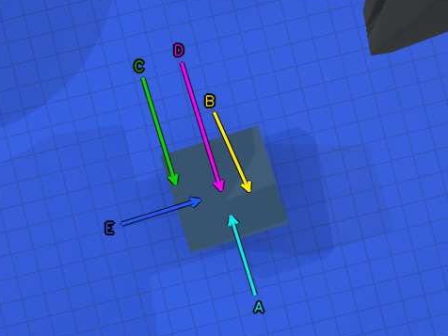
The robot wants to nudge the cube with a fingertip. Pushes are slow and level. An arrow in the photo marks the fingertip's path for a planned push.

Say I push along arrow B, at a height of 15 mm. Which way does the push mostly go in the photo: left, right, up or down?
down

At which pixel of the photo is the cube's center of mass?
[222, 192]

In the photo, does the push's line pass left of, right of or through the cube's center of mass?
Right of it

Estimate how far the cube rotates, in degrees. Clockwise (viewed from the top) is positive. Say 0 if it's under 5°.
28
